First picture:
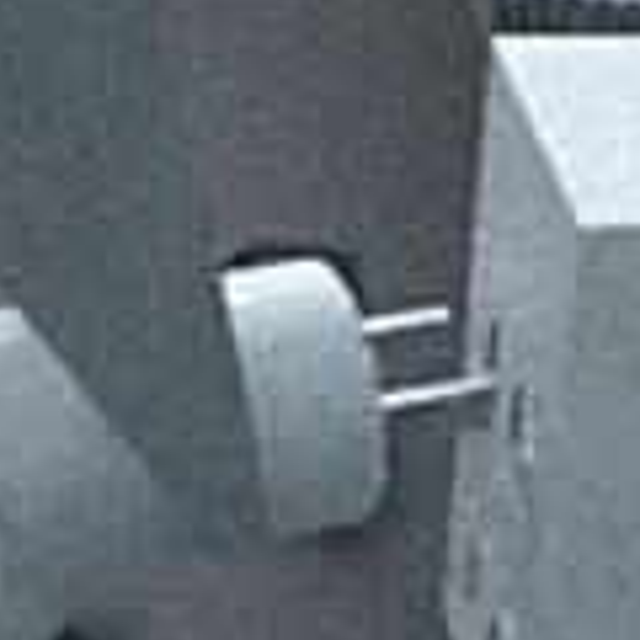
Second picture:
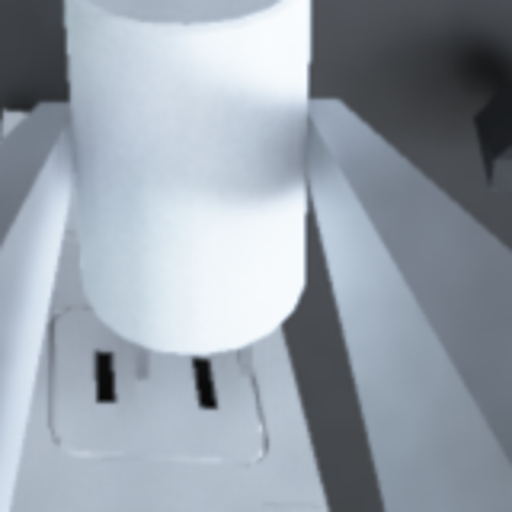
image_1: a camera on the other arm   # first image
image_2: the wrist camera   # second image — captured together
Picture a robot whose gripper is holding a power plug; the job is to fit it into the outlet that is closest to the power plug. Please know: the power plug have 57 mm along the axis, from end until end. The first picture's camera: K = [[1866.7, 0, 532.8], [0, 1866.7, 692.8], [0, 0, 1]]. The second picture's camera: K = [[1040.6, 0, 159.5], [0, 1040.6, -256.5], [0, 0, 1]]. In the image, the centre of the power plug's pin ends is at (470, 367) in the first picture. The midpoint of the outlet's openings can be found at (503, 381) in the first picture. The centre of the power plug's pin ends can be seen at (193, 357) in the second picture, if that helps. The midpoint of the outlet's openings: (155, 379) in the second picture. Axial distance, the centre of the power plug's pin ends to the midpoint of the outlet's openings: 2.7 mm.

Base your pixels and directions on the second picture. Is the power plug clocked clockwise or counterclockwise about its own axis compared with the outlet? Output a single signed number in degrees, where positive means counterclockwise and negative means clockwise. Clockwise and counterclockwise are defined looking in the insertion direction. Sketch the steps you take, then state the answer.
Across its leading end, its midline runs from (136, 360) to (250, 355)
Matched to the outlet, that would run from (137, 364) to (249, 351)
So it's rolled about 5° clockwise
=> -5

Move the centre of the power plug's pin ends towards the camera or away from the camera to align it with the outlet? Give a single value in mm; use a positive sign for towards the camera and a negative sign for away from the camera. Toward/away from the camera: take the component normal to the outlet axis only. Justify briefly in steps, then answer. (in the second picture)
The second picture: leading end at (193, 357), outlet at (155, 379)
The first picture: leading end at (470, 367), outlet at (503, 381)
Let g be the gap along the axis, d the offset away from the second picture's camera, and s the offset to the right in the second picture
s ≈ 3.9 mm
In the second picture it looks 3.6 mm out along the axis: 0.68 g + 0.73 d - 0.01 s = 3.6
In the first picture it looks 3.6 mm out along the axis: 0.97 g + 0.18 d + 0.13 s = 3.6
Solving: g = 2.7 mm, d = 2.4 mm
=> 2.4

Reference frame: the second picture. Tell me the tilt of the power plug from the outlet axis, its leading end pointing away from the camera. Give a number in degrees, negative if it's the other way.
4

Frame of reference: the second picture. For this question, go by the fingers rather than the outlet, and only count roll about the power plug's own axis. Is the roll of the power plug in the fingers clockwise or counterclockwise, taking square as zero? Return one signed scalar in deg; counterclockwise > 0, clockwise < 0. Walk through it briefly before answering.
Across its leading end, its midline runs from (136, 360) to (250, 355)
Square in the fingers, that would run from (136, 358) to (250, 357)
So it's rolled about 2° counterclockwise
=> 2

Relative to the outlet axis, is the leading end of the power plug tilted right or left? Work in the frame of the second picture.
right

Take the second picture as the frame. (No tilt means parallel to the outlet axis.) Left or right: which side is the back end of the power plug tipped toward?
Left
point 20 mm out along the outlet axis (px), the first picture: (323, 390)
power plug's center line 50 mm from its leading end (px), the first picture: (26, 451)
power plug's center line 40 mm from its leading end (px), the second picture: (188, 85)
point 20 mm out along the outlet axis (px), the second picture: (187, 250)
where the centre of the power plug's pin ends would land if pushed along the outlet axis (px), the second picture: (189, 374)
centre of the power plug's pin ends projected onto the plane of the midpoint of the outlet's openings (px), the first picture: (494, 366)

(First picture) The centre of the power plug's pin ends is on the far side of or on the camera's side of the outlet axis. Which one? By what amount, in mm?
far side, 4.3 mm

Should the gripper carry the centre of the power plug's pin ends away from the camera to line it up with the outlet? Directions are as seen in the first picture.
no
